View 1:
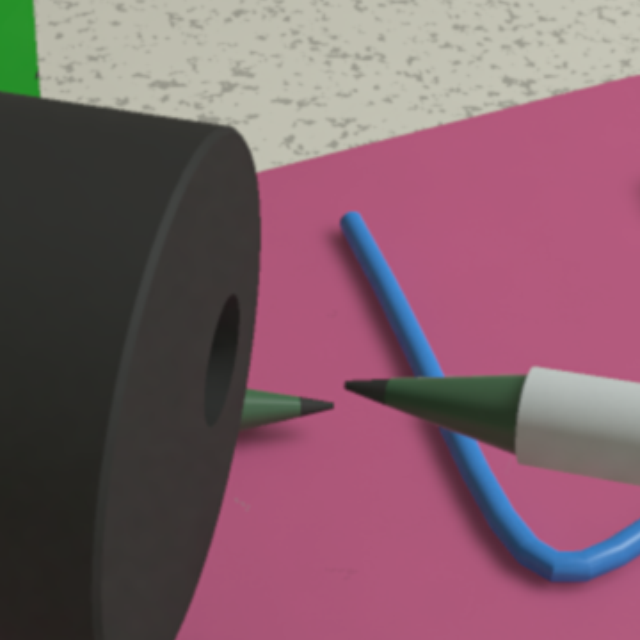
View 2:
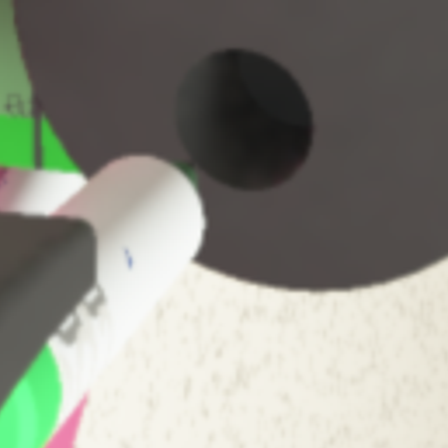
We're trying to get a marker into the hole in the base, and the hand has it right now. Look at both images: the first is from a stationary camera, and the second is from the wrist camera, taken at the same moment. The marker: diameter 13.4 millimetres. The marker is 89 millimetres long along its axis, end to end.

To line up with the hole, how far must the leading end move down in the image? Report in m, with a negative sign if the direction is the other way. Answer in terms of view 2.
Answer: -0.0008
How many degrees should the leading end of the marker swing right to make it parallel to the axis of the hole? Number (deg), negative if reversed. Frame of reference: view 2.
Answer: 7
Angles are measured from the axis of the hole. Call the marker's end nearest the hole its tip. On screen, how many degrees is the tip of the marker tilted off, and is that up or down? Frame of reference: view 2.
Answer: 7°, down
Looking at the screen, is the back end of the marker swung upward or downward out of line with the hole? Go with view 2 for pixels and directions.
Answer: upward
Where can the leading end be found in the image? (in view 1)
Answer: (345, 384)
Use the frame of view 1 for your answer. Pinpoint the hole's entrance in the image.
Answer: (222, 360)
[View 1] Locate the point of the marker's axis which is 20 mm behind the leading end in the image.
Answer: (482, 408)
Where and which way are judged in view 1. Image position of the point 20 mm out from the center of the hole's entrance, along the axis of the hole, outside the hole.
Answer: (359, 385)
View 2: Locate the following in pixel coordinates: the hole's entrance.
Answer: (242, 119)
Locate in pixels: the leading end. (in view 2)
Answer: (191, 167)
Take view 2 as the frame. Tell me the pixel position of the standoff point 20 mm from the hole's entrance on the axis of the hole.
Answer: (194, 167)
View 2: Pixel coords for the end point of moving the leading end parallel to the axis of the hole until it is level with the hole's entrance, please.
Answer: (234, 124)
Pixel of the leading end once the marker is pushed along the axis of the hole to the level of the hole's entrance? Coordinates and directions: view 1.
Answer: (223, 362)
